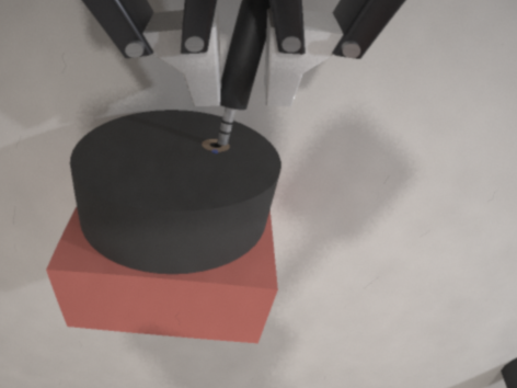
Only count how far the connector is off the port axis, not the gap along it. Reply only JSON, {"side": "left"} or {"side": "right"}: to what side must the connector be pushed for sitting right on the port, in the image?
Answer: {"side": "left"}
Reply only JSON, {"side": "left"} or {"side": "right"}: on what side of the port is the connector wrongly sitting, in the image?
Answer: {"side": "right"}
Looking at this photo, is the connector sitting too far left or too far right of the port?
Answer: It's sitting too far right.
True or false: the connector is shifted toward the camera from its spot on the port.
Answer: True
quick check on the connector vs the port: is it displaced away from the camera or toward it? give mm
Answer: toward the camera, 1.5 mm
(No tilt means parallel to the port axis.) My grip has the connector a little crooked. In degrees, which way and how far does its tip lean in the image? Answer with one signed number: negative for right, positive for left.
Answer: 4°
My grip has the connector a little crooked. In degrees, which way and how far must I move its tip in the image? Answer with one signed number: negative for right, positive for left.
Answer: -4°
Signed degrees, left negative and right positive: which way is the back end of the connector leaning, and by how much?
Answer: +4°
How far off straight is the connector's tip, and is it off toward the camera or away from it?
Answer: 6°, toward the camera
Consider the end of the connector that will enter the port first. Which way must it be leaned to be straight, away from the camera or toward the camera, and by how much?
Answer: Away from the camera, 6°
